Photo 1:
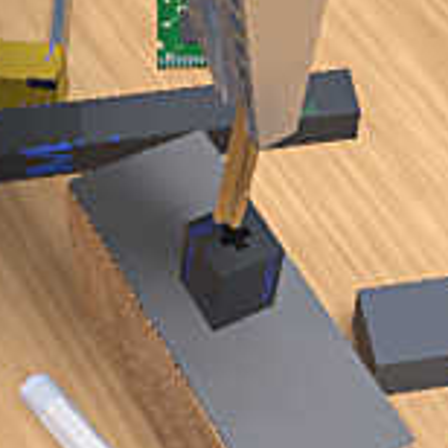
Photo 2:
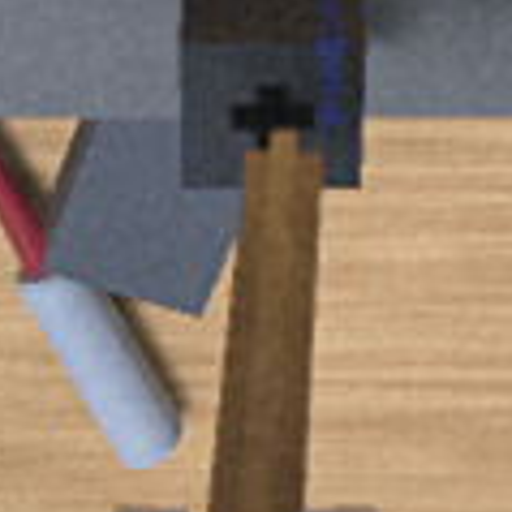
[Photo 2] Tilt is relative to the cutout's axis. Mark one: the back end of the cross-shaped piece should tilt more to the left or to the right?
right
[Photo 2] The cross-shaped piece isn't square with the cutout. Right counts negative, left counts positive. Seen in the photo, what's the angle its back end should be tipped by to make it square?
-4°
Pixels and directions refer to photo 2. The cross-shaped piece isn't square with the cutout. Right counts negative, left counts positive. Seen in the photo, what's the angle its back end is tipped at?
4°
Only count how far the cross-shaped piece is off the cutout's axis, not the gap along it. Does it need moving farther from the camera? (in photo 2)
Yes.
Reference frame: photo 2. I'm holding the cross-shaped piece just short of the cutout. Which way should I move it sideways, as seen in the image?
Left.
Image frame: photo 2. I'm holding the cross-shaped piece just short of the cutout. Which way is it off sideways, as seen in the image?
Right.
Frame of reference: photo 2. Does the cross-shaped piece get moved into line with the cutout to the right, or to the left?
left
